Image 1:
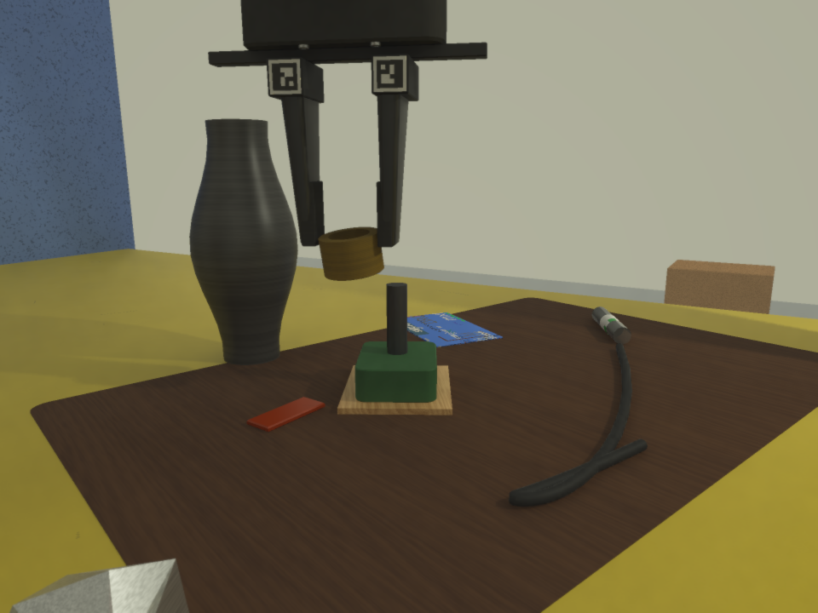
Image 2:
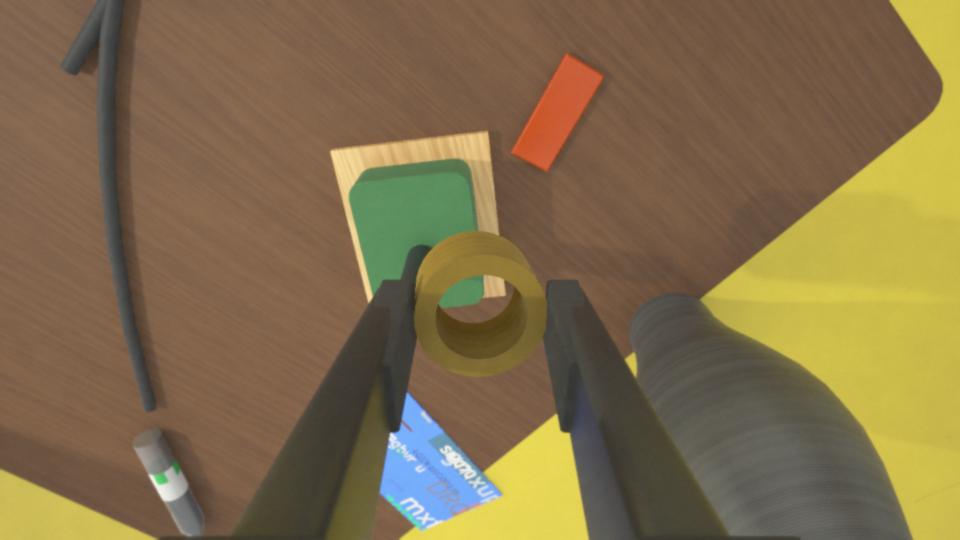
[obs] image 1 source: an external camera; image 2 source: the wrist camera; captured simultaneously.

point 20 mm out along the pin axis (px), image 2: (400, 357)

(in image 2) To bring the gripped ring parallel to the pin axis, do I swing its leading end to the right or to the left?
right
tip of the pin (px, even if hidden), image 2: (409, 315)
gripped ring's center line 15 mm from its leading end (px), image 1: (350, 243)
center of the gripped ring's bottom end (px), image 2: (474, 286)
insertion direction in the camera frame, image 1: [0.01, 0.97, 0.22]

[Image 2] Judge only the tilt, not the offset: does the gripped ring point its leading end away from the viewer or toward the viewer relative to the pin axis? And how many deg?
away, 8°

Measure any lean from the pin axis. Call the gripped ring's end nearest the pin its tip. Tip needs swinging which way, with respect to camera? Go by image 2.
Toward the camera.
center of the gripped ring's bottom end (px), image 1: (354, 271)
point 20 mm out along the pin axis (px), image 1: (396, 247)
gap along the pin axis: 9.3 mm
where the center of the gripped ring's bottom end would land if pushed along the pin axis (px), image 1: (355, 289)
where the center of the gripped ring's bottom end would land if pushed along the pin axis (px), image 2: (474, 270)

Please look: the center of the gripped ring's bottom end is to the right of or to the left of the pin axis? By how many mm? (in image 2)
right, 17.1 mm
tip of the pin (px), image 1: (396, 284)
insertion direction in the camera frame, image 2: [0.00, -0.46, 0.89]

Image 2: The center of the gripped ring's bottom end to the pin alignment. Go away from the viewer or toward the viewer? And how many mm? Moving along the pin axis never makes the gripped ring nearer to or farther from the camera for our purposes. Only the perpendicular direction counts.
away, 18.0 mm

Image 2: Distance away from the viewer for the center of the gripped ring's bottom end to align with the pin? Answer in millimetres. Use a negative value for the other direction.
+18.0
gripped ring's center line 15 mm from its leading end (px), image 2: (479, 309)

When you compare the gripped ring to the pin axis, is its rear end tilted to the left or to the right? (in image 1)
left

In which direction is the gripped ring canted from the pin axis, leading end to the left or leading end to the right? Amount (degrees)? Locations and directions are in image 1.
right, 7°
